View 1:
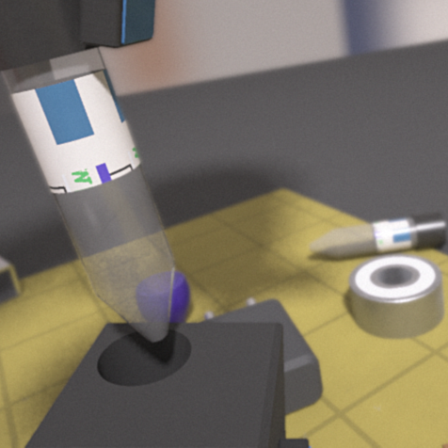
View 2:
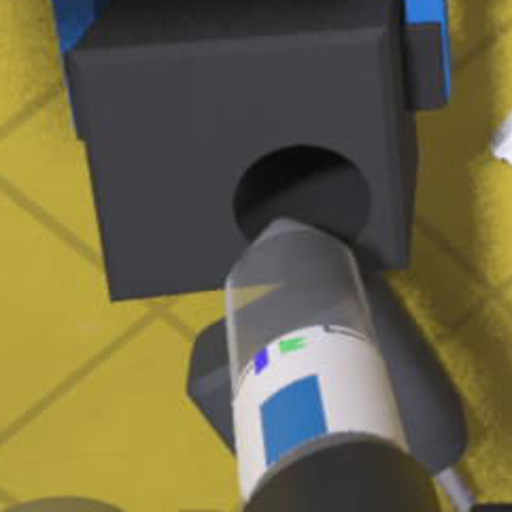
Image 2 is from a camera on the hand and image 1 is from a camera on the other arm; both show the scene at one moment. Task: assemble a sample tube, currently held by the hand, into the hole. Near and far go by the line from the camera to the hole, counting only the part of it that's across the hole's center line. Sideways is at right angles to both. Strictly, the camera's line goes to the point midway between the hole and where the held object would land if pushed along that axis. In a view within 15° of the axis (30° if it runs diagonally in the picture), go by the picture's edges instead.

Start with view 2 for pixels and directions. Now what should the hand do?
Swing the sample tube's rear end 12° to the left and 5° away from the viewer, pivoting on its leading end. Move the sample tube 1.6 mm to the right and 2.5 mm toward the viewer. Then push it straight in.
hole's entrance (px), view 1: [145, 354]
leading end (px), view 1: [158, 335]
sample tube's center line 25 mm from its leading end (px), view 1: [116, 226]
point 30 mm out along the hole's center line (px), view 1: [128, 218]
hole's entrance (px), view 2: [302, 204]
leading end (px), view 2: [282, 231]
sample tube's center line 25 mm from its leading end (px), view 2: [301, 336]
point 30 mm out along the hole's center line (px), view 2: [267, 340]
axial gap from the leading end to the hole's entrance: 3.2 mm
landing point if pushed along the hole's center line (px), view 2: [286, 218]
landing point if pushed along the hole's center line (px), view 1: [159, 349]
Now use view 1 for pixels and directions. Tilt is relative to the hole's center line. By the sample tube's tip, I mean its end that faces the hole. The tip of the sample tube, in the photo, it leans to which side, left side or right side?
right
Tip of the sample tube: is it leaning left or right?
Right.
